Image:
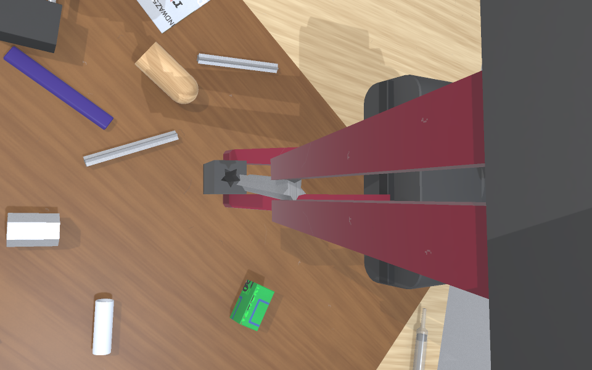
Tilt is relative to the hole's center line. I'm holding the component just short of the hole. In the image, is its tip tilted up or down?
Up
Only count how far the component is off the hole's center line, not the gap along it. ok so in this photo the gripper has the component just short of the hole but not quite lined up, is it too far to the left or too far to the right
too far to the right
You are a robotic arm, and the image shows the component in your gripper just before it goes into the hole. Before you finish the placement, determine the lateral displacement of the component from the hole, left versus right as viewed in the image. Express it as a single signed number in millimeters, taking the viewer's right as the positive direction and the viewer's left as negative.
+2 mm
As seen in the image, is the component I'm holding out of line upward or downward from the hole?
downward
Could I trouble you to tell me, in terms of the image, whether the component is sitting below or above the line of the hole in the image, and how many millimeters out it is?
Below, 3 mm
